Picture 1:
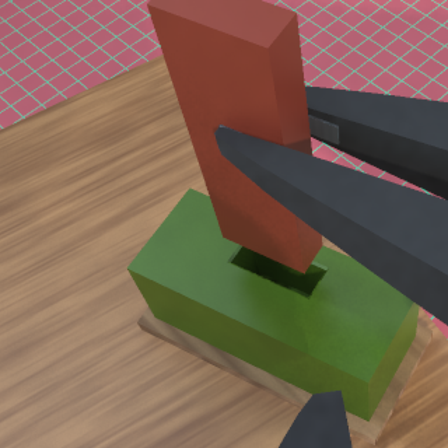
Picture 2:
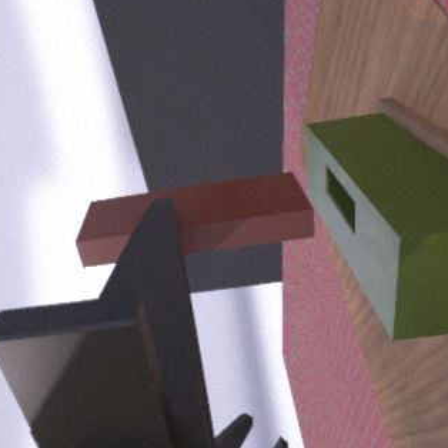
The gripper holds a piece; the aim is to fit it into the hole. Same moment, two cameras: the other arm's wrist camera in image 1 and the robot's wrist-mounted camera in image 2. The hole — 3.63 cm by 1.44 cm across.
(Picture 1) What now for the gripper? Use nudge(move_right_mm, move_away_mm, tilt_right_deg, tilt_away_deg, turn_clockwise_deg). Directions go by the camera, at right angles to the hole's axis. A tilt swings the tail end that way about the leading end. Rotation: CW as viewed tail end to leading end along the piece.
nudge(0.0, 0.0, 0, 0, 0)

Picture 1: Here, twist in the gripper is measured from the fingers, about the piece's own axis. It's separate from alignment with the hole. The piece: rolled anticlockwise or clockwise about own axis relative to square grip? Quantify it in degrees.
0°
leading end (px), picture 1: [272, 241]
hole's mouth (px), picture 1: [277, 265]
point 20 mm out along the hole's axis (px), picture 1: [271, 236]
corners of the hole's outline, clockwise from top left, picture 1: [248, 235], [325, 268], [308, 296], [230, 261]
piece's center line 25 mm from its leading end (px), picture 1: [263, 200]
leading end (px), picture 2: [302, 202]
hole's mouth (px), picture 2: [339, 197]
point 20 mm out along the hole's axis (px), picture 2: [295, 203]
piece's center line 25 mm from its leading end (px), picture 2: [248, 209]
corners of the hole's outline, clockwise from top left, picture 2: [326, 166], [354, 203], [354, 232], [326, 191]
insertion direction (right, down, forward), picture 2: [0.99, -0.15, -0.07]
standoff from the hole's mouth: 1.65 cm
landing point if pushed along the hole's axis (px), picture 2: [339, 196]
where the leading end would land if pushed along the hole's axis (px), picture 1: [277, 264]
